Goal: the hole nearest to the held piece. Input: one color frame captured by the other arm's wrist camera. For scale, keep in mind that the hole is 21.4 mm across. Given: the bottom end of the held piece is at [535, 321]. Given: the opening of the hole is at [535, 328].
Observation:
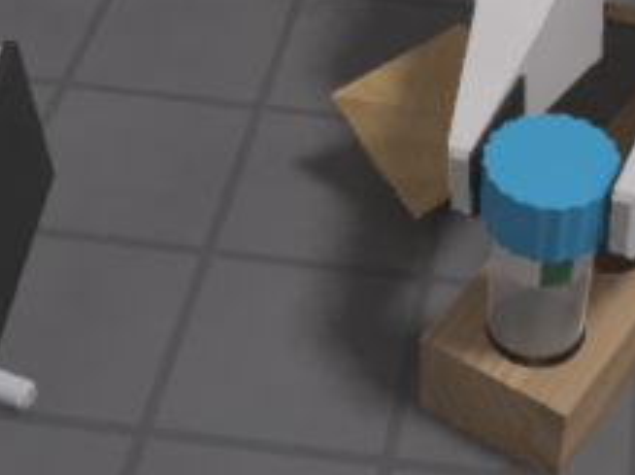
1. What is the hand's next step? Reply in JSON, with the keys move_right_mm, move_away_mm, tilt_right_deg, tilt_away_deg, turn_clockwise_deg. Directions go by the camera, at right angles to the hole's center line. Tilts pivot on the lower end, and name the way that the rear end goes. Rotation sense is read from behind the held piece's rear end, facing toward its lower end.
{"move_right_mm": 0.3, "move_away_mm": -0.2, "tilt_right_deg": 0, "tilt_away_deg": 0, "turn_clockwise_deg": 0}
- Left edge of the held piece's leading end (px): [491, 316]
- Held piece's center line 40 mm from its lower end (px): [549, 185]
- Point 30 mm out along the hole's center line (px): [546, 230]
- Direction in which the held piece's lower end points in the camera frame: [-0.06, 0.64, 0.76]
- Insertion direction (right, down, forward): [-0.06, 0.64, 0.76]
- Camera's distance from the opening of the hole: 27.8 cm
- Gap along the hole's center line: 2.1 mm
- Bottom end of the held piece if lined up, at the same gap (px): [536, 322]
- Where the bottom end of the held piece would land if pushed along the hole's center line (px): [534, 327]
